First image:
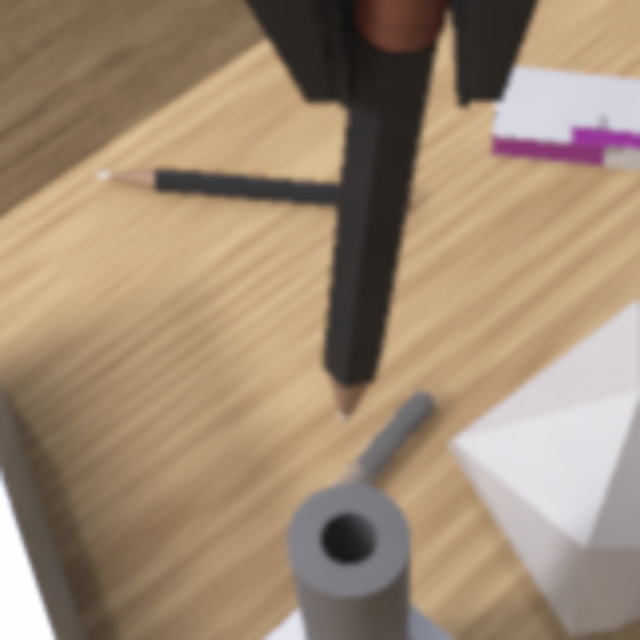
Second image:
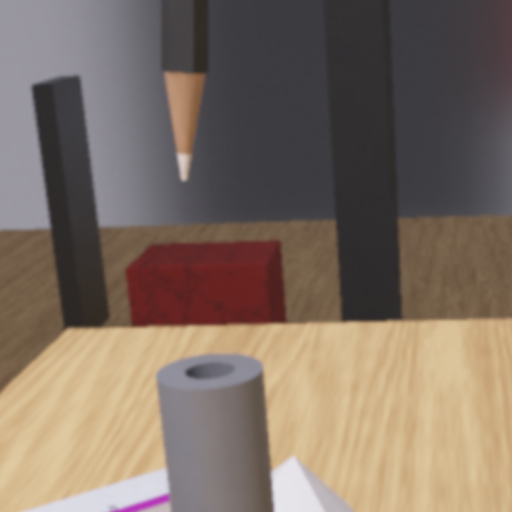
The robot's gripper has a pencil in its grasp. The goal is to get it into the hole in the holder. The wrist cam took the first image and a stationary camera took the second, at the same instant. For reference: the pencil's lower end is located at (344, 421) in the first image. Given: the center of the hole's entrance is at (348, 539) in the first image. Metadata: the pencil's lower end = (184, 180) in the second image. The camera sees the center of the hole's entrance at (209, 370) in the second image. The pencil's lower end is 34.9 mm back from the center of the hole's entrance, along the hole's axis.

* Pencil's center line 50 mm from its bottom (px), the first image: (370, 230)
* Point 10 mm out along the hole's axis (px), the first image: (346, 514)
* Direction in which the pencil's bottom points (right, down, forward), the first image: [-0.17, 0.55, 0.81]
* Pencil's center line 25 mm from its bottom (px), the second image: (184, 34)
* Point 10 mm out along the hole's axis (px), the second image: (204, 318)
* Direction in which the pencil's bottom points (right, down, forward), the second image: [-0.06, 0.96, 0.29]
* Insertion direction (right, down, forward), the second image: [0.04, 0.95, 0.31]
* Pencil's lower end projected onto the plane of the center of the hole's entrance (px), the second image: (202, 366)
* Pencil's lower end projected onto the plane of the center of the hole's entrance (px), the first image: (351, 521)

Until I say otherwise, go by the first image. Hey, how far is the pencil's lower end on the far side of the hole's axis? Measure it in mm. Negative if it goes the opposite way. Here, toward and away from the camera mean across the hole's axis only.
3

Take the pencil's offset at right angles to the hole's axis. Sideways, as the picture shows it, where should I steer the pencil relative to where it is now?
Further left

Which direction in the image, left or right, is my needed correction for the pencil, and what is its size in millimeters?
Left, 1 mm

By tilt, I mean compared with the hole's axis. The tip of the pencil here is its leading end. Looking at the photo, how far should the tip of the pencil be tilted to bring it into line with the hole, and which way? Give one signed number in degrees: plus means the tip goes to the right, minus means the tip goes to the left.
5°

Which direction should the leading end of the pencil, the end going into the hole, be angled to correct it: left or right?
right

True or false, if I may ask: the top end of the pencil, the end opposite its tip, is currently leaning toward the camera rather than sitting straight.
True
